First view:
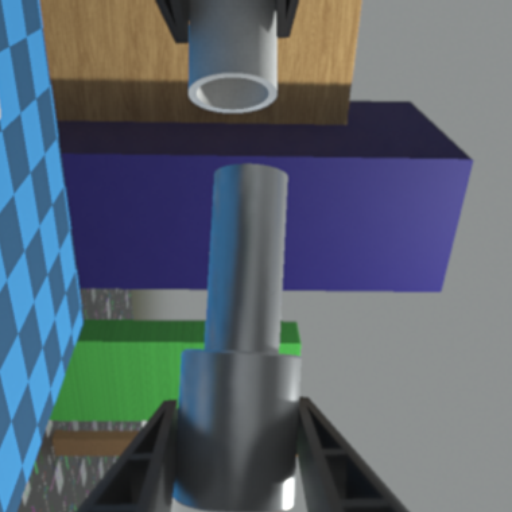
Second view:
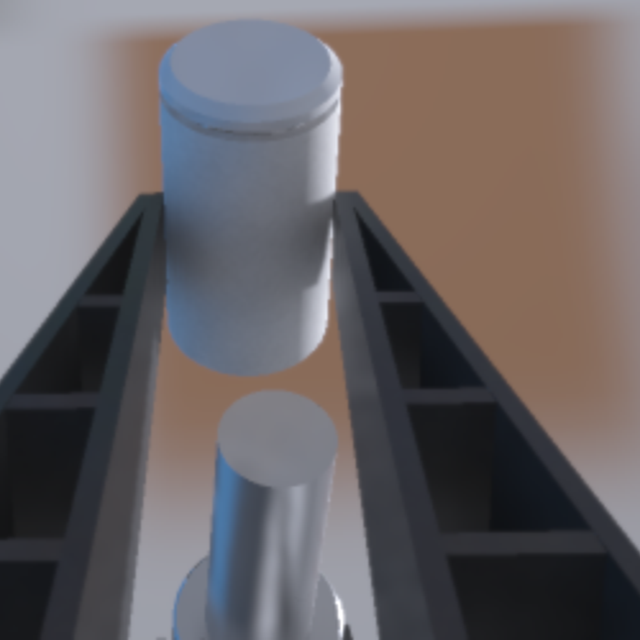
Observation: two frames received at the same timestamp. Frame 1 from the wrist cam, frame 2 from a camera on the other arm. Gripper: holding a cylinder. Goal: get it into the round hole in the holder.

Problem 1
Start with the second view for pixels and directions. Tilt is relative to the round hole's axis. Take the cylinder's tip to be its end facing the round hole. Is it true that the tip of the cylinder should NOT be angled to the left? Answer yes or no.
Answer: no
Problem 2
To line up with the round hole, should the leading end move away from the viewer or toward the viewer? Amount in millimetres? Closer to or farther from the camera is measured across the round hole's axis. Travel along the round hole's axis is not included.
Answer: away, 2 mm
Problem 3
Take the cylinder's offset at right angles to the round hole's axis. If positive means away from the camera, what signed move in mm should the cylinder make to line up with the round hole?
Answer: +2 mm
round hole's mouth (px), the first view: x=232, y=94
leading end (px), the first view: x=250, y=176
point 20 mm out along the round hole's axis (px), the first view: x=232, y=187
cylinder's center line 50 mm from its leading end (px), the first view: x=237, y=422
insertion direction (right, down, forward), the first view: [0.00, -1.00, 0.07]
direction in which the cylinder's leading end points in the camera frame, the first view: [0.06, -1.00, 0.08]
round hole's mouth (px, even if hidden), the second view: x=247, y=314
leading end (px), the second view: x=277, y=436
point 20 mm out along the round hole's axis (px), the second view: x=245, y=430
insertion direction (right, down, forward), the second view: [0.01, -0.86, -0.51]
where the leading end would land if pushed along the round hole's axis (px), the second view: x=281, y=328
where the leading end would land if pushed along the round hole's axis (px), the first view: x=251, y=89
